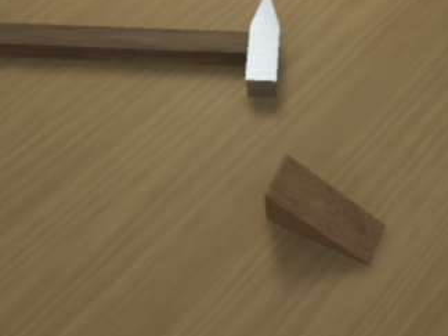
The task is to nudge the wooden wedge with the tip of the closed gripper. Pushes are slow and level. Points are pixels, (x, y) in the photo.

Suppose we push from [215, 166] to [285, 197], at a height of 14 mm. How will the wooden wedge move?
It slides along with almost no turn.
